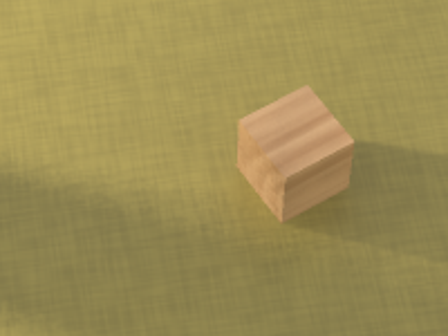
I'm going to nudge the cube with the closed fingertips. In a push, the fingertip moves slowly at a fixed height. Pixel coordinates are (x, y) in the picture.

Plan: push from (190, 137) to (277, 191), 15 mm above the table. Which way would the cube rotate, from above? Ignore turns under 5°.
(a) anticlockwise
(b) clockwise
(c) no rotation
a
